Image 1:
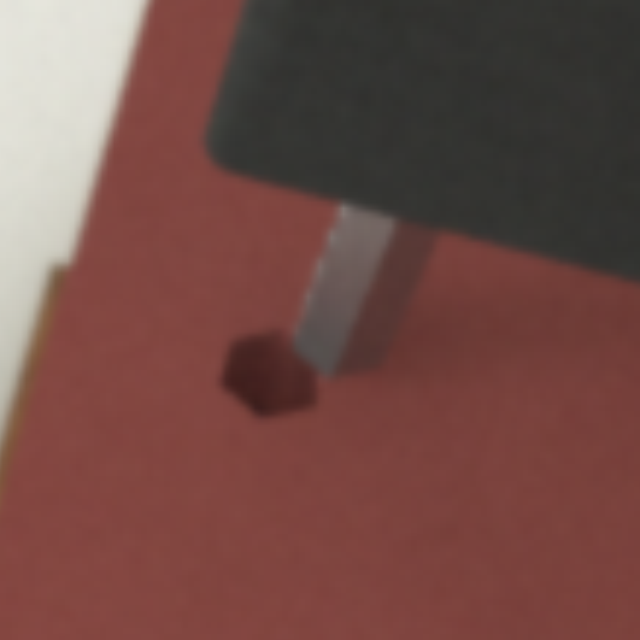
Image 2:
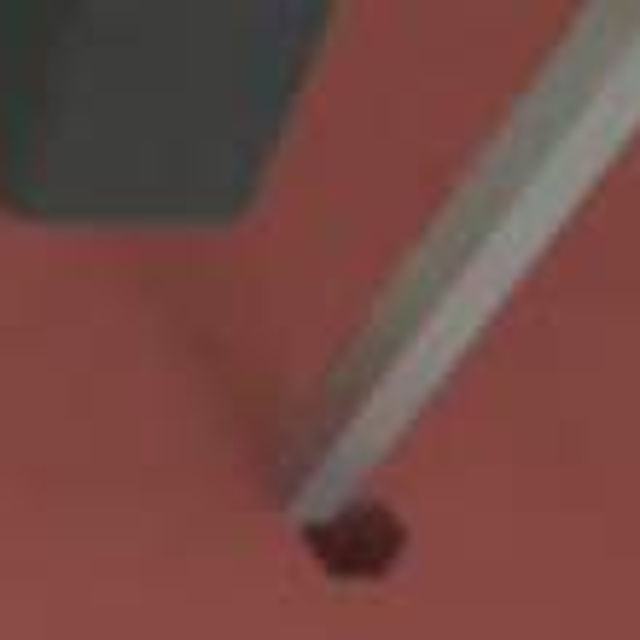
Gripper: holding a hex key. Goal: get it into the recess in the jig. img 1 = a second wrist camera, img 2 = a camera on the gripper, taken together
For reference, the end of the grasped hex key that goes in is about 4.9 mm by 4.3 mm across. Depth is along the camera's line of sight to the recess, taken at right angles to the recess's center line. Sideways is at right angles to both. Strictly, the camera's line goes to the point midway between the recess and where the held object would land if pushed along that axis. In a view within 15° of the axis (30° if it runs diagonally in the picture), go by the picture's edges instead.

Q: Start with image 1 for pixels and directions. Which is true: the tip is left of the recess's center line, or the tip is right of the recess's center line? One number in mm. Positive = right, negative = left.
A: 2.4
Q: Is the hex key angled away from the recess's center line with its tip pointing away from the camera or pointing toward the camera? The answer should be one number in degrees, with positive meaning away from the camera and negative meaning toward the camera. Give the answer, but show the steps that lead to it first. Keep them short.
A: Tip at [341, 337]
10 mm back along its center line: [392, 214]
If it were straight, that would be at [399, 193]
The difference has a component of 21.5 px toward the camera
At about 18.69 px/mm, that's 21.5 / 18.69 = 1.2 mm
Its rear end leans asin(1.2 / 10) = 7° that way, so its tip points away from the camera
So: 7
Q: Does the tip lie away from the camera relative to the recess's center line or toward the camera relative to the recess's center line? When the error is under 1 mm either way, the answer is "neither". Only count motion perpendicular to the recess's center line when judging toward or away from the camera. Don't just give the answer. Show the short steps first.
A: Image 1: tip at [341, 337], recess at [273, 373]
Image 2: tip at [300, 483], recess at [354, 535]
Let g be the gap along the axis, d the offset away from image 1's camera, and s the offset to the right in image 1
s ≈ 2.4 mm
In image 1 it looks 2.4 mm out along the axis: 0.62 g + 0.78 d - 0.01 s = 2.4
In image 2 it looks 1.0 mm out along the axis: 0.61 g - 0.35 d + 0.71 s = 1.0
Solving: g = 0.4 mm, d = 2.8 mm
So: away
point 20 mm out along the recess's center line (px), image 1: [388, 67]
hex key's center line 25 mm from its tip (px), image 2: [572, 115]
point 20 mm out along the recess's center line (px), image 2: [519, 255]
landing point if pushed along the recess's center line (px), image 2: [297, 488]
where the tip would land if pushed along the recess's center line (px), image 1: [339, 343]
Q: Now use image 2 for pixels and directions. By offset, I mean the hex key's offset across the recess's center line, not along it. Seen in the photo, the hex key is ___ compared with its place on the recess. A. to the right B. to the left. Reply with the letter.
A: B
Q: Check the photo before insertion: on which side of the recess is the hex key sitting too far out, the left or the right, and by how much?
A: The left, 3.5 mm
